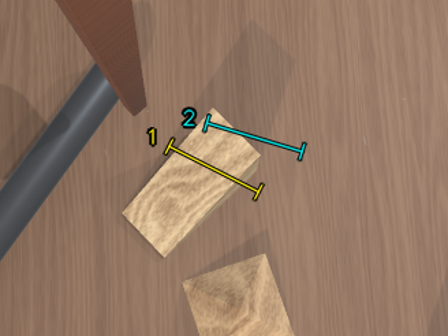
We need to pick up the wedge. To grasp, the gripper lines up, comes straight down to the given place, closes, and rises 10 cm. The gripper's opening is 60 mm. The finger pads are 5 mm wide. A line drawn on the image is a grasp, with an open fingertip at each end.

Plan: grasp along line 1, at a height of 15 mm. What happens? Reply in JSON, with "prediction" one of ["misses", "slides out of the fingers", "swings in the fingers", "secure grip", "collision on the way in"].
{"prediction": "secure grip"}
